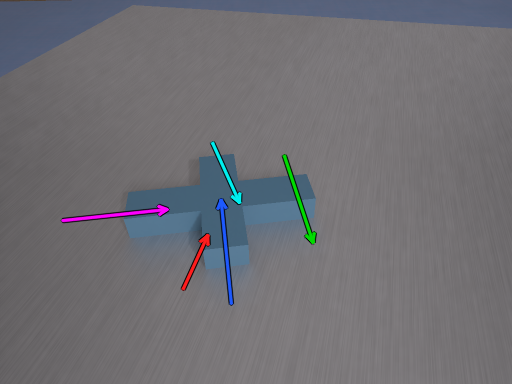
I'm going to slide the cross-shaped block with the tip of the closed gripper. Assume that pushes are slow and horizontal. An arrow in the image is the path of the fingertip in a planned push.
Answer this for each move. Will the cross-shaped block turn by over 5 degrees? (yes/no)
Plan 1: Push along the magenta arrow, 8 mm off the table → no
